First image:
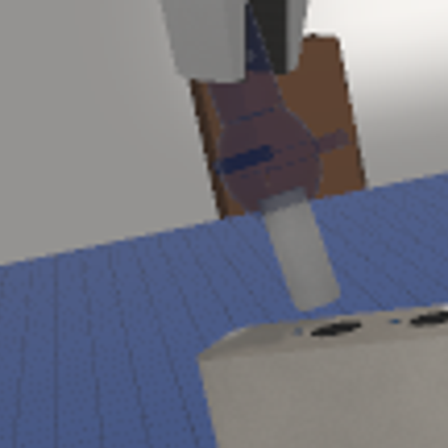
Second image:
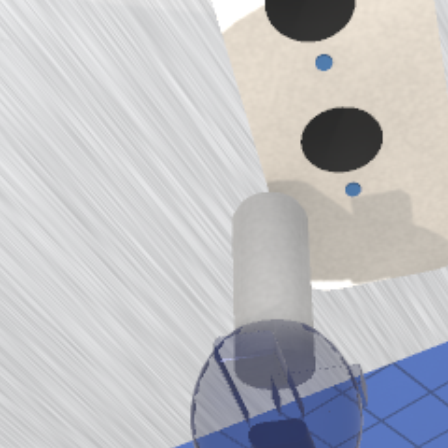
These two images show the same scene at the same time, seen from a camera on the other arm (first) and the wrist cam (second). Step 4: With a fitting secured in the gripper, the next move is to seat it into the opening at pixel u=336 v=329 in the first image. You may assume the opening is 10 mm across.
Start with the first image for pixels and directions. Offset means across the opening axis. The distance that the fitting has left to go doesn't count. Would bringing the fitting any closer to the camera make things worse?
No
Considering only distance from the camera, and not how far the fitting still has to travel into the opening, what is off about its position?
It is too far from the camera
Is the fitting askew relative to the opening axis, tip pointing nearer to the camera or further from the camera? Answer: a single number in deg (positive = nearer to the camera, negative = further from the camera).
+7
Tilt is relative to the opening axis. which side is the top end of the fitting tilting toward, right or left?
left
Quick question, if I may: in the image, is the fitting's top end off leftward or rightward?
It is off 8° leftward.
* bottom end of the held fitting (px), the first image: (319, 304)
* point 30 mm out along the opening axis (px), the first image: (304, 172)
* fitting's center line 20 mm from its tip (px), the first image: (285, 207)
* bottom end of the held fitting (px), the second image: (269, 212)
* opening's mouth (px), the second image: (341, 140)
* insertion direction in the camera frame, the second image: [-0.09, -0.76, 0.64]
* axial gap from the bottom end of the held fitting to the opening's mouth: 2.6 mm
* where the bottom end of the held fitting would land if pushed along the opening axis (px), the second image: (268, 198)
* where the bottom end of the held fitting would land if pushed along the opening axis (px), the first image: (321, 317)
